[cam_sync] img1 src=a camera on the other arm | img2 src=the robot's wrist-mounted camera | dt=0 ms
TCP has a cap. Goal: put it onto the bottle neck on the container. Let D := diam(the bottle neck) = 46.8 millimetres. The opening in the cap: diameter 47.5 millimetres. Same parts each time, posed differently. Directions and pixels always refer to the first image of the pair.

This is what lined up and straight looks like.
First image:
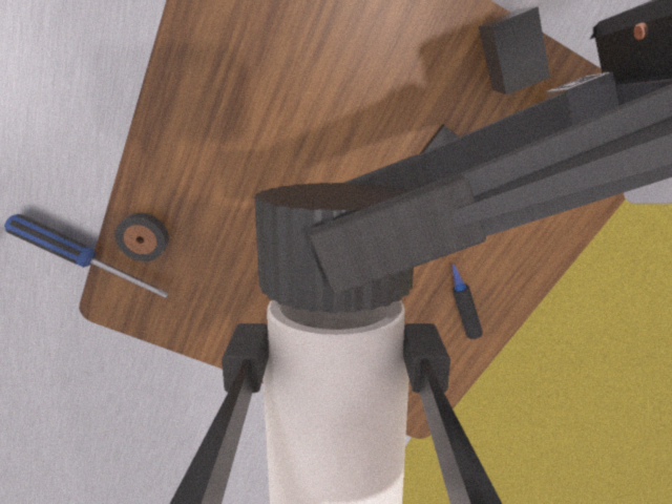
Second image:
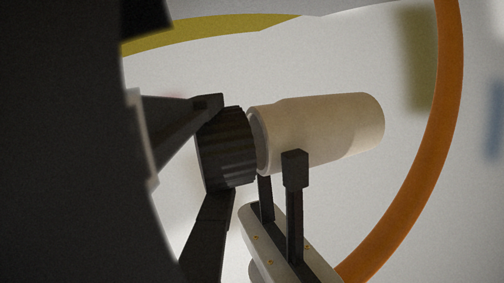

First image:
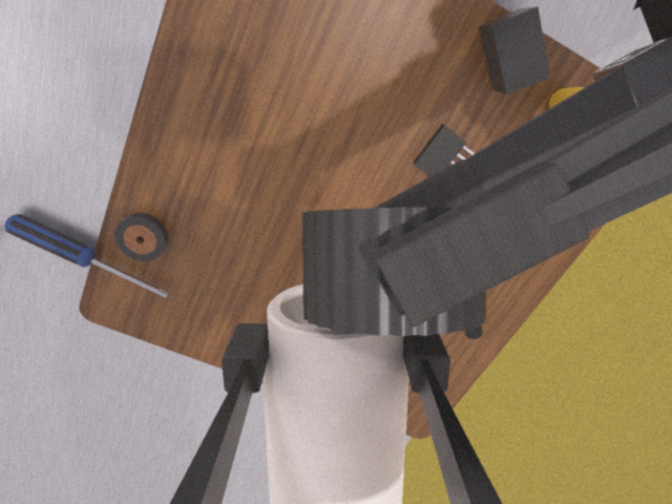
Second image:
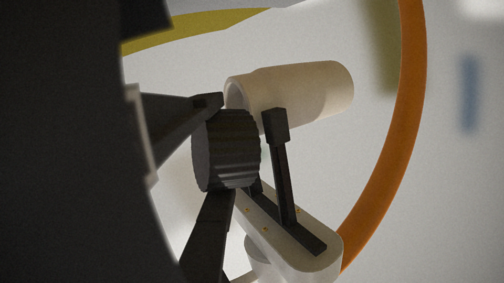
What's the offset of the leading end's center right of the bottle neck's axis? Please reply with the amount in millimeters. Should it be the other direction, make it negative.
17.6
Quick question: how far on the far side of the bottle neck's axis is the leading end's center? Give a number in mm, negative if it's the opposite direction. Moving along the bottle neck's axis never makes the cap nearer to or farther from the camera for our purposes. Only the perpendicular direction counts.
-22.4
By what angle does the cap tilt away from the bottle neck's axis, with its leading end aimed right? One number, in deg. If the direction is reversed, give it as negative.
1.4
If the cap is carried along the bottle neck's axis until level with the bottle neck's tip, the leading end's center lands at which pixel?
(391, 336)

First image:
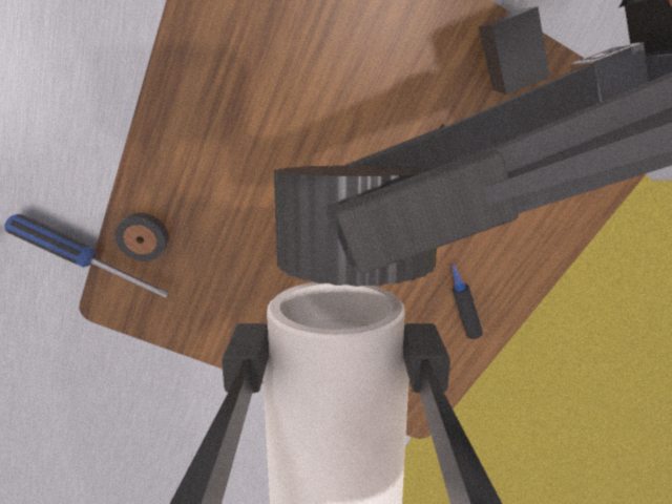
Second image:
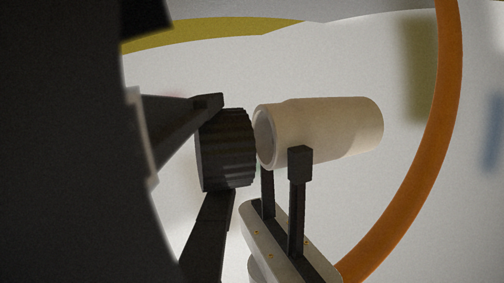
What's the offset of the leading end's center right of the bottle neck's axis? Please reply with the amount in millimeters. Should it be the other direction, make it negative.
6.5
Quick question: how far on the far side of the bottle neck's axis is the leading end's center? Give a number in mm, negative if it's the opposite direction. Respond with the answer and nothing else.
-2.2
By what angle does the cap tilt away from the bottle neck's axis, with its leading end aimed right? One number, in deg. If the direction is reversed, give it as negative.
0.1
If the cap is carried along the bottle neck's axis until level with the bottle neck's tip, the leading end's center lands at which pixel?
(355, 306)

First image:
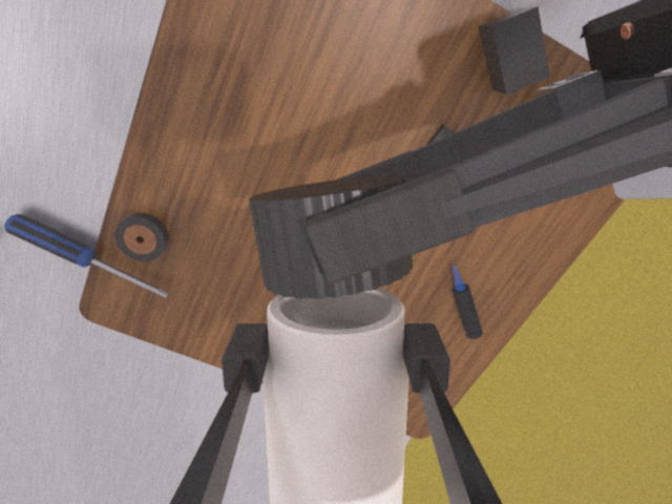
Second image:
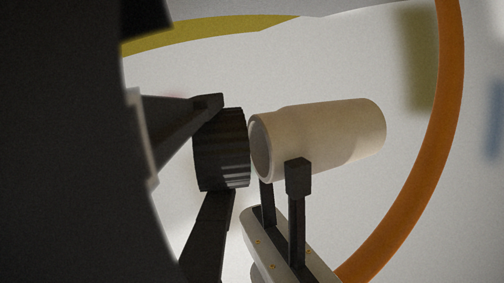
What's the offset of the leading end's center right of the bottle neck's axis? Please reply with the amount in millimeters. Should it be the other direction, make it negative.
0.8
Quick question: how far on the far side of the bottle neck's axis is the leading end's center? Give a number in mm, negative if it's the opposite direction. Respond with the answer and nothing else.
4.2
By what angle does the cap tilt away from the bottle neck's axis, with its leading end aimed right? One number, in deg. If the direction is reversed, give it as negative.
7.6
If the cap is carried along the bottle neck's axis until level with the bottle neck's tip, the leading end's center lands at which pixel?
(338, 299)
